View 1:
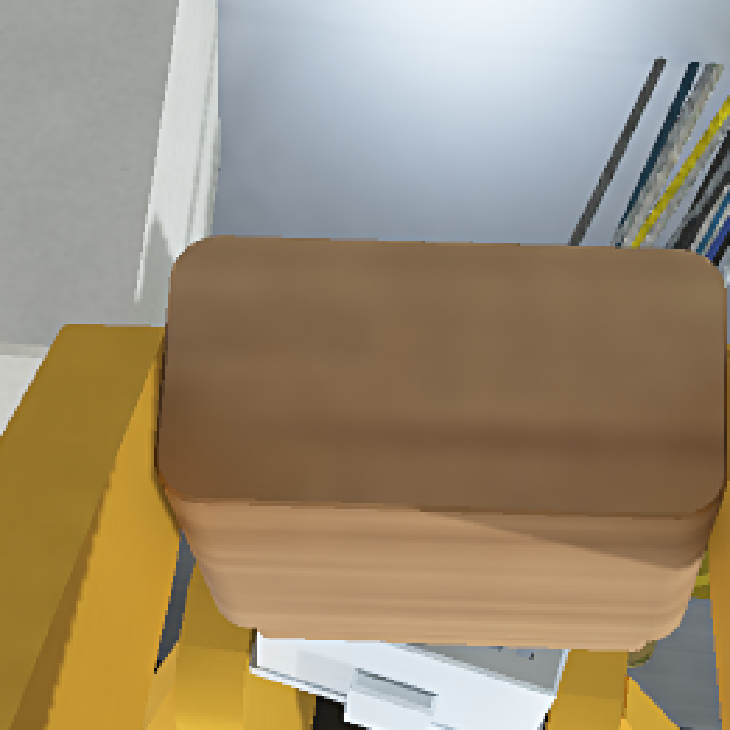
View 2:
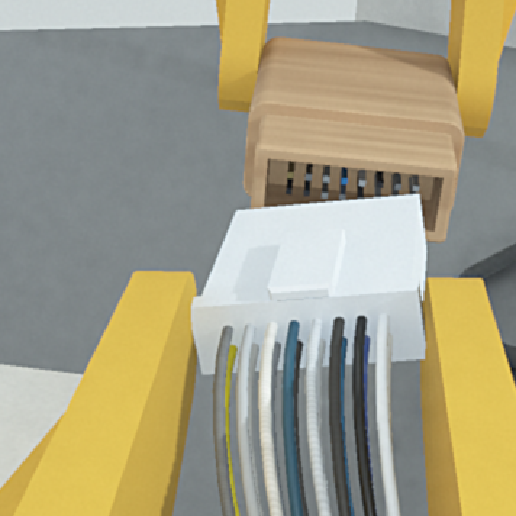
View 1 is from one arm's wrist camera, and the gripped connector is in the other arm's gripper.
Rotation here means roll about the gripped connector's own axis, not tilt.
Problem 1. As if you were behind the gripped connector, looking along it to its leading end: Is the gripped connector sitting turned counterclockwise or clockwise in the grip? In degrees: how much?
9° counterclockwise

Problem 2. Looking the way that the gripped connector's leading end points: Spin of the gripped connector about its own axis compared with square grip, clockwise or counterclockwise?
Counterclockwise

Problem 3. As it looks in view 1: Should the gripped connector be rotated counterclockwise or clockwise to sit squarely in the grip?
Counterclockwise

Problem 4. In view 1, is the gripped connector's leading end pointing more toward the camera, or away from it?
Toward

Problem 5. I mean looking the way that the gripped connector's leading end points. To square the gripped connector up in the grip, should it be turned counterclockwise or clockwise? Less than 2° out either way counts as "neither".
Clockwise
